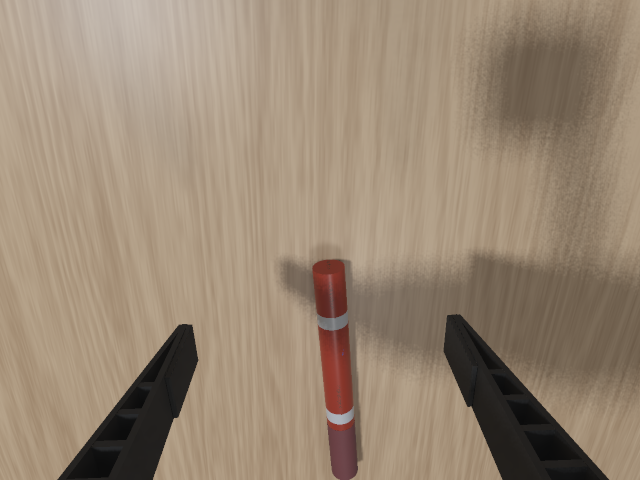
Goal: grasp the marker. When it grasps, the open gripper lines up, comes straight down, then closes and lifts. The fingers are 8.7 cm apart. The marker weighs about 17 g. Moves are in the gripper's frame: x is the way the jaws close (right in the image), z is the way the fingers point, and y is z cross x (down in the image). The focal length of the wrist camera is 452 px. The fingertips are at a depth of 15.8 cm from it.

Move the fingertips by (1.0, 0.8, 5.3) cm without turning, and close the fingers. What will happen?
The fingers miss it, and close on air.

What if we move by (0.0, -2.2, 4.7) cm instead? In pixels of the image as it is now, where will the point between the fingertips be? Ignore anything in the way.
(316, 227)

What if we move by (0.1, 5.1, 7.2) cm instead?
(321, 335)

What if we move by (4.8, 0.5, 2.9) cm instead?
(435, 300)

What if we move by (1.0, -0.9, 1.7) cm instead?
(345, 288)

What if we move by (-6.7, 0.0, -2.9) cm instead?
(92, 405)

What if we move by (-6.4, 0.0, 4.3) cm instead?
(171, 283)

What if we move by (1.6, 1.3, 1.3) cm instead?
(363, 343)

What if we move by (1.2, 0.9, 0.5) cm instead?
(354, 347)
